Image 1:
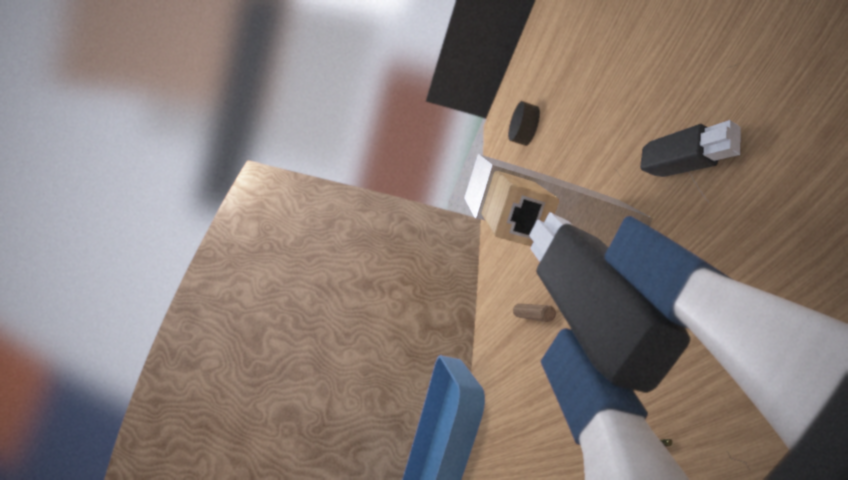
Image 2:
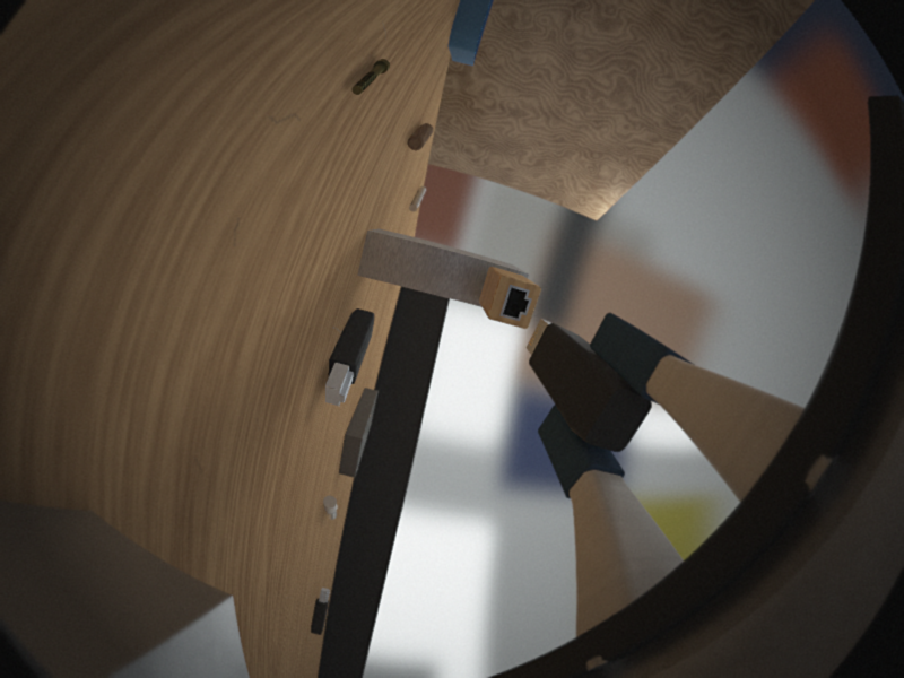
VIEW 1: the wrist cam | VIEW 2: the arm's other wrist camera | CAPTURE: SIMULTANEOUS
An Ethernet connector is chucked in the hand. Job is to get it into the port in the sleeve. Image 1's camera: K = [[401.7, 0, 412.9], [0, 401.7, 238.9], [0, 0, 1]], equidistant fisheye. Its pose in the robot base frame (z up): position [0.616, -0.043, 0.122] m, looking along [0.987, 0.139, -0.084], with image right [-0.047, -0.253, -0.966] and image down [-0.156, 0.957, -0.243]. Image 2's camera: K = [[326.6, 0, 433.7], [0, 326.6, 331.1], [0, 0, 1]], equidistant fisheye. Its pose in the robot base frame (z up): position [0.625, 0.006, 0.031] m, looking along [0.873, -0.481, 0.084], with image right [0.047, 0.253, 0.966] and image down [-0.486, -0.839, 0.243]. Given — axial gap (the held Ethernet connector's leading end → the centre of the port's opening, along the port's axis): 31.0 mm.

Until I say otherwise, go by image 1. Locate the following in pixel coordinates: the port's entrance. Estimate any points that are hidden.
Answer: [527, 217]
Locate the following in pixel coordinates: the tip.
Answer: [549, 234]
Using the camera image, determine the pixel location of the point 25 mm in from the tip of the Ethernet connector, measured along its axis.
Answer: [583, 274]
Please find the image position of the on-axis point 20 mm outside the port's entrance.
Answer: [544, 235]
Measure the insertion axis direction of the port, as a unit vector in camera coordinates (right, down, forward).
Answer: [0.00, -0.33, 0.95]
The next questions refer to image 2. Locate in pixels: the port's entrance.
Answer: [514, 303]
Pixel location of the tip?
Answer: [541, 336]
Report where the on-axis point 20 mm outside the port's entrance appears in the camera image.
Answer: [527, 316]
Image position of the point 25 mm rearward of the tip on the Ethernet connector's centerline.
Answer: [566, 362]
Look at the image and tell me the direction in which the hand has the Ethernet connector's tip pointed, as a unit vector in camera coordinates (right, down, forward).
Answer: [0.02, -0.28, 0.96]
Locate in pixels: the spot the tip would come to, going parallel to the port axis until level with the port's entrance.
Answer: [519, 312]
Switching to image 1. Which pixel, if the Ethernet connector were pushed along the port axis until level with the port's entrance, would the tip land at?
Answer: [521, 206]
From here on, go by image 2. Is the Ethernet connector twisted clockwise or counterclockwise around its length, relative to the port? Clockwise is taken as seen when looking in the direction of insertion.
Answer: Clockwise
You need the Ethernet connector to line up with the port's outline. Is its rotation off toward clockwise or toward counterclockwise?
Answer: It's off toward clockwise.
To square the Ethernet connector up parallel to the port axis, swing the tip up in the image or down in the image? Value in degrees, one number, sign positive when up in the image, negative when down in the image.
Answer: +3
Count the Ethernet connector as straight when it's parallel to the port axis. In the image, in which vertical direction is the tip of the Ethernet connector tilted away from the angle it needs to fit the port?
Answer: Down
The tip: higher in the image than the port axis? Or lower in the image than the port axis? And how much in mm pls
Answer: Lower, 4 mm
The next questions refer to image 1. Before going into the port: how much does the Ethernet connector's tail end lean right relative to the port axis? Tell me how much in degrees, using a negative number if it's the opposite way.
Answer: +1
